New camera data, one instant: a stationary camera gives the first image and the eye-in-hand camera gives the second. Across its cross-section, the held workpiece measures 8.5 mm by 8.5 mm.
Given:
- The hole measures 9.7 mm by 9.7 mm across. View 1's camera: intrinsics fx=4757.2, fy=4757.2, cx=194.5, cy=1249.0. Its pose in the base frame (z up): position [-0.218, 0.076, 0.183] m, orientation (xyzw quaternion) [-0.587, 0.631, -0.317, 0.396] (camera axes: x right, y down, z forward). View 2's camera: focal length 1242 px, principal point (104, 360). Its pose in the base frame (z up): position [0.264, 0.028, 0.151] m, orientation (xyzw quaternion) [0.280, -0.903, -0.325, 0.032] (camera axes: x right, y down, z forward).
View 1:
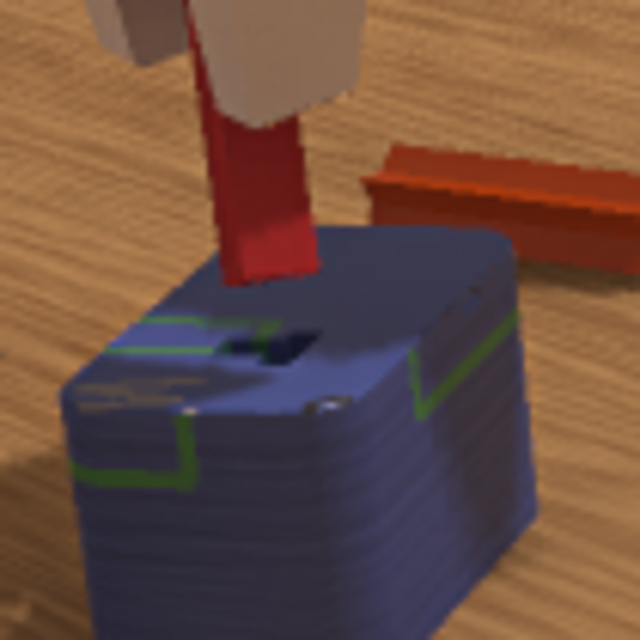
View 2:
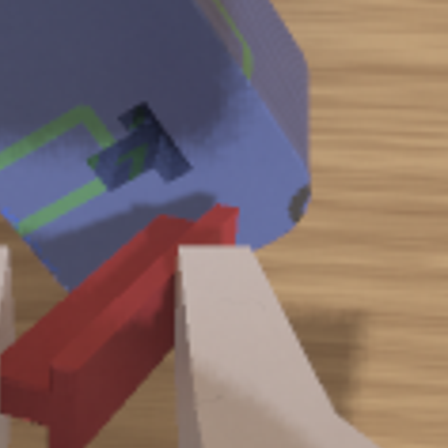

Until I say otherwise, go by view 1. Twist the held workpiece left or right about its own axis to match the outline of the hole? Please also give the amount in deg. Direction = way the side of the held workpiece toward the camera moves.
Right, 35°

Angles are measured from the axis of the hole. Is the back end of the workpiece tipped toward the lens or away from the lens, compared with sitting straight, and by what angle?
Away from the lens, 19°

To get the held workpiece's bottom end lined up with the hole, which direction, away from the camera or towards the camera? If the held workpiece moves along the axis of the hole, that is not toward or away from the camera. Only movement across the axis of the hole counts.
Away

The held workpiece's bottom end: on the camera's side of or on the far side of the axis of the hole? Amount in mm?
Camera's side, 9 mm
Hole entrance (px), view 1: (263, 347)
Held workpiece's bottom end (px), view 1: (261, 282)
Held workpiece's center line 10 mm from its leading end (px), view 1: (246, 177)
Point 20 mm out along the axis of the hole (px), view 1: (238, 151)
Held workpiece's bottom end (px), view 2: (197, 236)
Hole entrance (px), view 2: (132, 156)
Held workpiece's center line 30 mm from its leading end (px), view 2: (76, 355)
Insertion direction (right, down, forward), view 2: [0.12, -0.61, 0.79]
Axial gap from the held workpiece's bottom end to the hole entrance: 9 mm
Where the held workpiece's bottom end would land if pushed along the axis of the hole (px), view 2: (203, 192)
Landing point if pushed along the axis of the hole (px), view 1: (272, 375)
